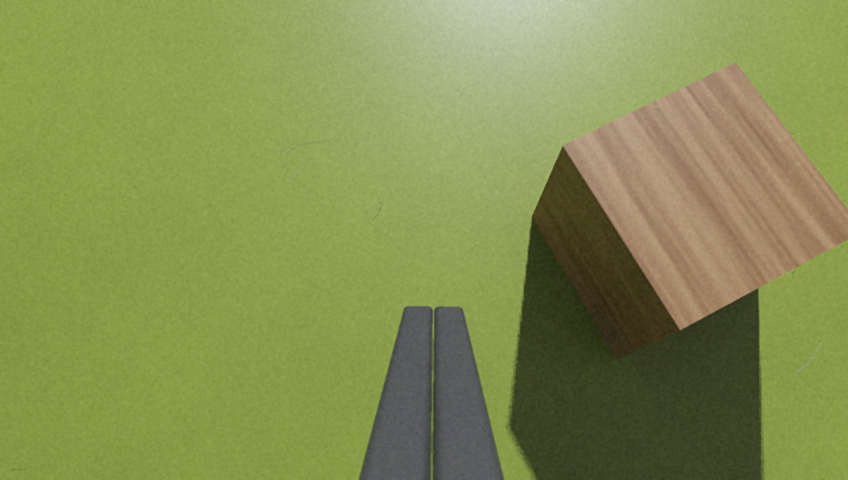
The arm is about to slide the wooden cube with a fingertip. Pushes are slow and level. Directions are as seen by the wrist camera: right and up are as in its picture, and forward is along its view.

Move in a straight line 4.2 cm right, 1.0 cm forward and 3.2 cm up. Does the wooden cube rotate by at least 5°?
Yes.

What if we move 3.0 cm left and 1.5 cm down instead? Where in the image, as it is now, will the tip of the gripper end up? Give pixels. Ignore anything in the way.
(261, 427)
